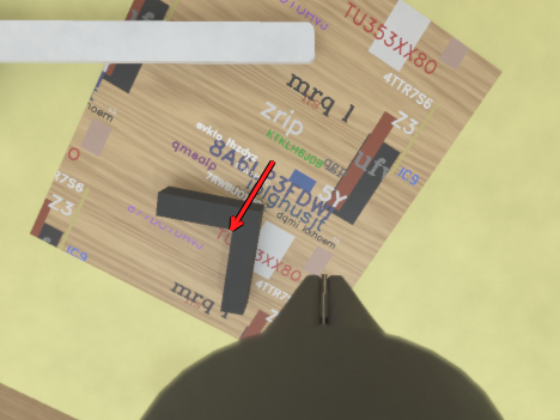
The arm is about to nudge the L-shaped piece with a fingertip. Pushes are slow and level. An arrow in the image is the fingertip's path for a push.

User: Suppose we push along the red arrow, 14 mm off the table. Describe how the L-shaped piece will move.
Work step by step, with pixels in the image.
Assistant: The push goes from [272, 162] to [232, 228].
In the image, it goes mostly down.
The center of mass is at [226, 238].
The push's line passes through the center of mass.
Pushing down, through the center of mass, slides it with almost no turn.
Answer: It slides along with almost no turn.
